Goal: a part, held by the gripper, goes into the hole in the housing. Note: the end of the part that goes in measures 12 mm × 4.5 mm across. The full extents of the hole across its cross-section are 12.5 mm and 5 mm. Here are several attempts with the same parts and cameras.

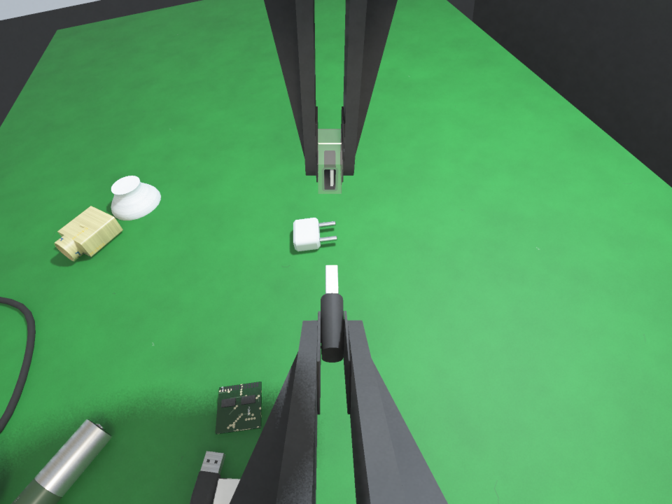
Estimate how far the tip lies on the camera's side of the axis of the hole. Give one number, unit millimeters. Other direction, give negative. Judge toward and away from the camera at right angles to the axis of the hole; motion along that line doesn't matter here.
0
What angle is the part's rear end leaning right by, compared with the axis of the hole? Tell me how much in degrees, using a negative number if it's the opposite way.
0.0
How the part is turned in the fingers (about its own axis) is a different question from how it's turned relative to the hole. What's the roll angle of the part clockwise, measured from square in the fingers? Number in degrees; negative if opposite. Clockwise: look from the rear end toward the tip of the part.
0.0
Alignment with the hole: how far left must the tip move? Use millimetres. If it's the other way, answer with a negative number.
0
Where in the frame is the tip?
(331, 273)
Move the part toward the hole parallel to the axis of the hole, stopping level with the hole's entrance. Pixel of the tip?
(329, 179)

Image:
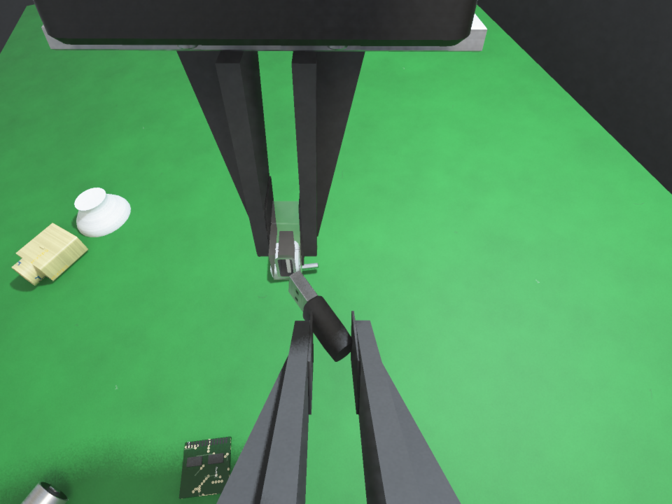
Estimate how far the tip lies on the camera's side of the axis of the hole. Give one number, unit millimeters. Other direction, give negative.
-3
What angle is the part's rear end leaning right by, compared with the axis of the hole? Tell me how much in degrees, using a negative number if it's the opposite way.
34.0
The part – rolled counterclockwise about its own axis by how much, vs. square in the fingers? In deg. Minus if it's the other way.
-6.5
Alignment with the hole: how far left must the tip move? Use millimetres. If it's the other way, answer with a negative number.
3
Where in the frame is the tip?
(293, 280)
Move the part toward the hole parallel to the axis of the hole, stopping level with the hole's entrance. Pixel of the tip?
(294, 271)

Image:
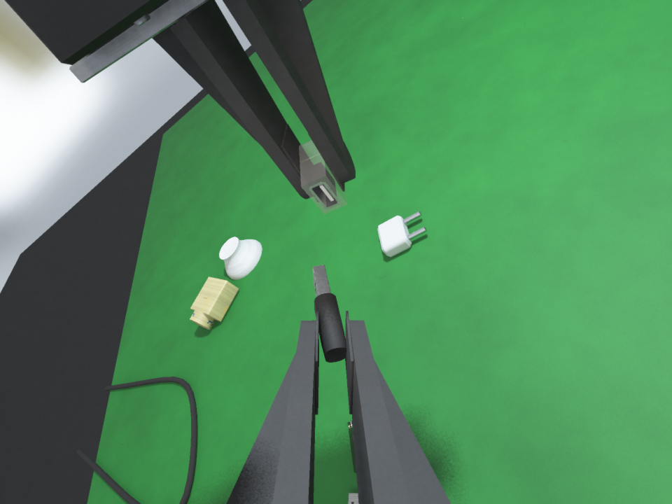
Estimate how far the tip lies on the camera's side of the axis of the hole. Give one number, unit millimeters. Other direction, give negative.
-13
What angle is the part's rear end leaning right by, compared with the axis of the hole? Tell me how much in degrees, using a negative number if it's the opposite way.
6.5
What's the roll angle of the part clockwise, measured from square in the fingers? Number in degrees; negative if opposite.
0.3
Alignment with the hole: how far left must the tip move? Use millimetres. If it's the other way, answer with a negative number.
-5
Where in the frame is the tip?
(318, 273)
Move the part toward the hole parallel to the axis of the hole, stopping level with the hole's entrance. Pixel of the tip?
(314, 218)
